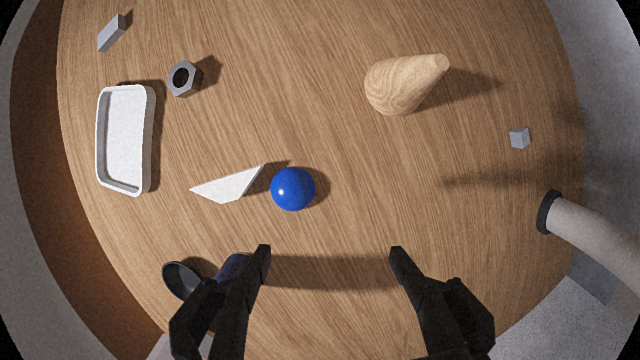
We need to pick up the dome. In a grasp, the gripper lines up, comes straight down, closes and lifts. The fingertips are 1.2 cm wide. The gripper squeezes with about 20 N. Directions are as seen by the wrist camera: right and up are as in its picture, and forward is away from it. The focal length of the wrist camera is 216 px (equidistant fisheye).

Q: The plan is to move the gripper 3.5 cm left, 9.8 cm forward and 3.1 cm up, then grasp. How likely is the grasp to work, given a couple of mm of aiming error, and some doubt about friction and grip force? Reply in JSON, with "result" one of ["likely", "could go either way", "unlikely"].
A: {"result": "could go either way"}

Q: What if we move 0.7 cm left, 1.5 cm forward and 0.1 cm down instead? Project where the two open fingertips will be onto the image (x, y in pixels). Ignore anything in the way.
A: (266, 245) and (373, 248)

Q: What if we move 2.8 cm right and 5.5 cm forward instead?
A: (318, 232) and (400, 231)

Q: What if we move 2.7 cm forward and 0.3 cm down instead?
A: (279, 243) and (378, 245)

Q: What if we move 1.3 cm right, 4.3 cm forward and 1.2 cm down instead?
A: (299, 250) and (387, 250)

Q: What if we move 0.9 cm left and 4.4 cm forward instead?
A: (272, 234) and (362, 236)

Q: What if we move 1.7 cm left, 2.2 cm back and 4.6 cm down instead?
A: (241, 330) and (363, 336)

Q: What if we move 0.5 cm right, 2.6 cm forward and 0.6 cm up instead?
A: (285, 233) and (385, 234)

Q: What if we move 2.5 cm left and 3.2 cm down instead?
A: (238, 293) and (347, 299)
